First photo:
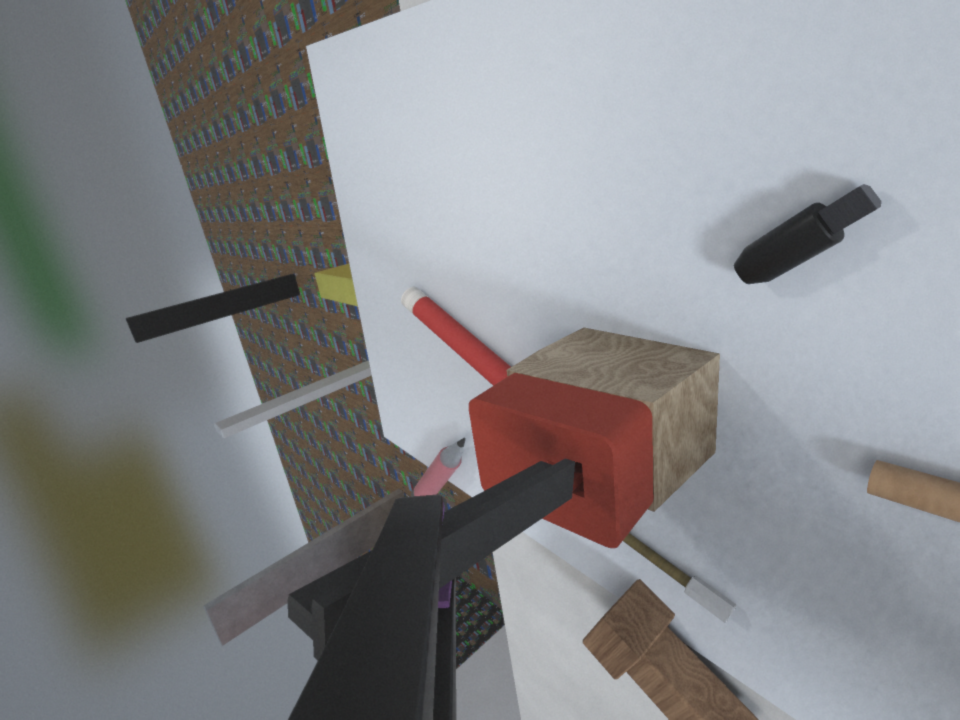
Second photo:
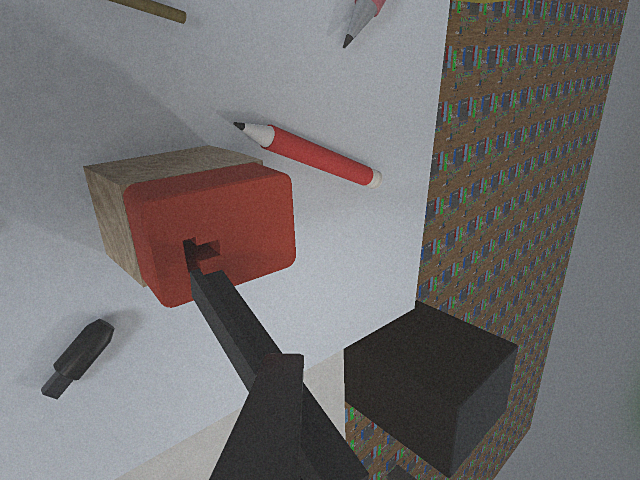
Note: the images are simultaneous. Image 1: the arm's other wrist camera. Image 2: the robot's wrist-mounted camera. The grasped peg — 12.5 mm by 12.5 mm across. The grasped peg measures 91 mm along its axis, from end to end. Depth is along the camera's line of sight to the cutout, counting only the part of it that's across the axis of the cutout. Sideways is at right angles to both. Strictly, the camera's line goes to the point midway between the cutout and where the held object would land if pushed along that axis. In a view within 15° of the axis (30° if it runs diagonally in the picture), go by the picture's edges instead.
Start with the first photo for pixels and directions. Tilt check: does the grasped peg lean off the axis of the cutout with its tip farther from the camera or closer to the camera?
Farther
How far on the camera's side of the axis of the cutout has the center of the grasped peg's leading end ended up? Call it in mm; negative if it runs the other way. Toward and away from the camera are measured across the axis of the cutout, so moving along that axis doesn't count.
7.5
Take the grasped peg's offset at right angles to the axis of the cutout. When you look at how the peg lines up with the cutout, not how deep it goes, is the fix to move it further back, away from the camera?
Yes
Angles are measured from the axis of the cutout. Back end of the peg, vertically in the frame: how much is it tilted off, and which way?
7°, up
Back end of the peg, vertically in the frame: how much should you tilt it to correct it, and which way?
7°, down
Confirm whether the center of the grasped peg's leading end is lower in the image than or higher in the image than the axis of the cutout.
Higher
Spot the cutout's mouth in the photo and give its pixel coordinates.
(564, 475)
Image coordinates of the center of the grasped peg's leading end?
(557, 473)
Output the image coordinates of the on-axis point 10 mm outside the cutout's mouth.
(548, 490)
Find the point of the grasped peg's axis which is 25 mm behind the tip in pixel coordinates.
(511, 500)
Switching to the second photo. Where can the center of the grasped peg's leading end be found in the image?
(206, 278)
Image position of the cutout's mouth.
(203, 252)
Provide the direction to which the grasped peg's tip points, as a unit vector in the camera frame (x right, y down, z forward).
[-0.57, -0.52, 0.63]
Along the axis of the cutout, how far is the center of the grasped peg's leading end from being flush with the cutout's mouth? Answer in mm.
8.1 mm
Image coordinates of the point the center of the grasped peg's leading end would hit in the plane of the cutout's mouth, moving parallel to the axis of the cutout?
(198, 270)
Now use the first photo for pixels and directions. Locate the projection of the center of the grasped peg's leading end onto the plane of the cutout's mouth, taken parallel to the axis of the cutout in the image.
(571, 460)
